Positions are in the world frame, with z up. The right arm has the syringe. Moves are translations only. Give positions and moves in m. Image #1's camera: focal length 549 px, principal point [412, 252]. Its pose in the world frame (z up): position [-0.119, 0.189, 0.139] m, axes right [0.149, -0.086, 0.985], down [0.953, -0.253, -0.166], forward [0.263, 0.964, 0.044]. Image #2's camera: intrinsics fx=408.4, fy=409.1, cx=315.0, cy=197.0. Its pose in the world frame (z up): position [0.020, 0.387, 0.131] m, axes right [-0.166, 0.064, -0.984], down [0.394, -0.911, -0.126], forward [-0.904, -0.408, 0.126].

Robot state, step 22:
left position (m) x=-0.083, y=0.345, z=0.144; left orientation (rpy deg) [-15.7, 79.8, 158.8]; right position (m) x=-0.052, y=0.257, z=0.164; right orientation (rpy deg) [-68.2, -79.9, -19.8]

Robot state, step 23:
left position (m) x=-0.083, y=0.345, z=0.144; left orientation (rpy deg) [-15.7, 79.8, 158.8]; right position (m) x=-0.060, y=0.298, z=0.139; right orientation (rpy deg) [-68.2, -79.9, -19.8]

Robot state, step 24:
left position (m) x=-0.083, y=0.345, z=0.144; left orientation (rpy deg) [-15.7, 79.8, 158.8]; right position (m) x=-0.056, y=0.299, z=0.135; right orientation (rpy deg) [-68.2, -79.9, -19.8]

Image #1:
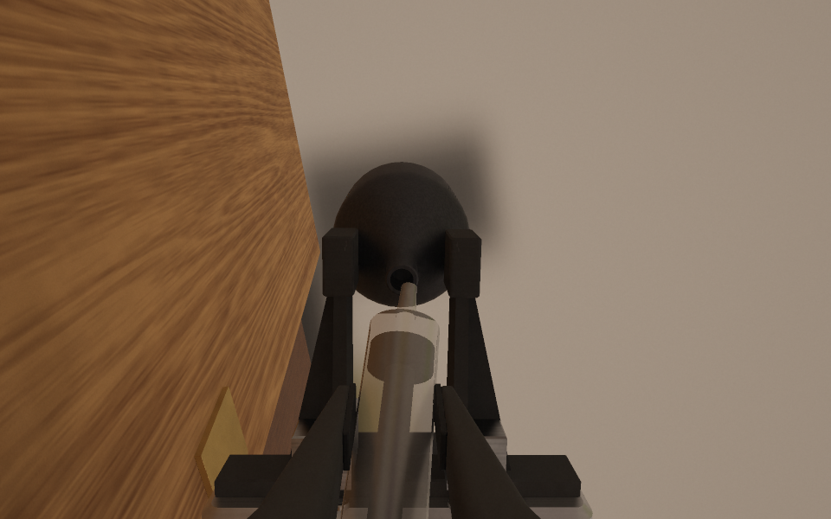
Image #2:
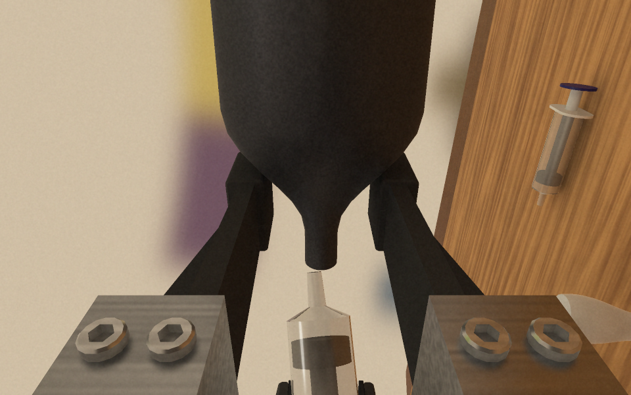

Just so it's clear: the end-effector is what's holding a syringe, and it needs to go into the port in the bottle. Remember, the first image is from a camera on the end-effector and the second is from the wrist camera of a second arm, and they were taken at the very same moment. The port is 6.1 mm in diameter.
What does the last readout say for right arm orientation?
[-68.2, -79.9, -19.8]
